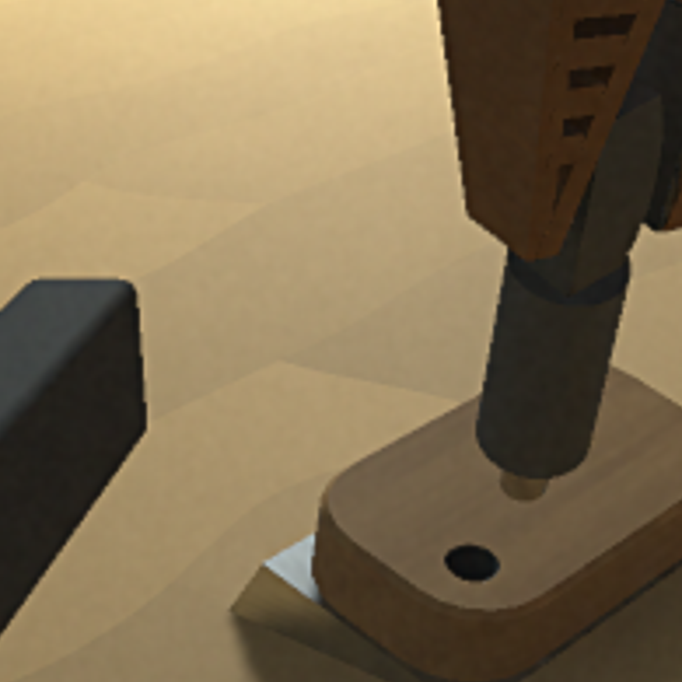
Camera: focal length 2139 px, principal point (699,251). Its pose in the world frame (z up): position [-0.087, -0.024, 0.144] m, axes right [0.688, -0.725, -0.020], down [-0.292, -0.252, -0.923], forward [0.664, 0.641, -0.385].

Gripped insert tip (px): (523,484)
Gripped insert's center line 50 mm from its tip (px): (581,202)
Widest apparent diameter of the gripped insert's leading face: 49 px
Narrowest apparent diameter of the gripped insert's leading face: 37 px
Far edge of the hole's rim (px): (475,546)
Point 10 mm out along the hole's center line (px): (484,502)
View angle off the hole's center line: 49°
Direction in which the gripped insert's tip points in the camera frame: [-0.19, 0.72, 0.67]
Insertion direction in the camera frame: [-0.20, 0.83, 0.52]
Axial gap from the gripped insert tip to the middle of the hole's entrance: 6 mm
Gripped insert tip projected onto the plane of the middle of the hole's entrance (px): (515,519)
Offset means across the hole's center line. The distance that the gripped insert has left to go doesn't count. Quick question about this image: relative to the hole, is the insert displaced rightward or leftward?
It's displaced rightward.
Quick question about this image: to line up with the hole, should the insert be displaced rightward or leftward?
It should be displaced leftward.
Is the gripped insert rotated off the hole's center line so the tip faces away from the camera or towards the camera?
Away
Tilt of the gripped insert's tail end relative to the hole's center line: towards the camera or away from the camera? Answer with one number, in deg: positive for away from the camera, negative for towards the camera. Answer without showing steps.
-11
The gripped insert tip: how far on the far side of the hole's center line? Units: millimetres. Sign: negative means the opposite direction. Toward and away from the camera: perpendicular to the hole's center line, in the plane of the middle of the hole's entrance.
+10
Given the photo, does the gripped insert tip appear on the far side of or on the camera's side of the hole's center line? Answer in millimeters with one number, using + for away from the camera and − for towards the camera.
+10
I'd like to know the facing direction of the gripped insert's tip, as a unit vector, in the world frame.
[0.10, 0.39, -0.92]
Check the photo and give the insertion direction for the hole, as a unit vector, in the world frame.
[-0.03, 0.27, -0.96]
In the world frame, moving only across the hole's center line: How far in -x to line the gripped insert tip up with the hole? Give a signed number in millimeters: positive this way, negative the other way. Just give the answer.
+10
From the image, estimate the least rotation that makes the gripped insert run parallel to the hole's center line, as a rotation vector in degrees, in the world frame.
[-7, 8, 2]
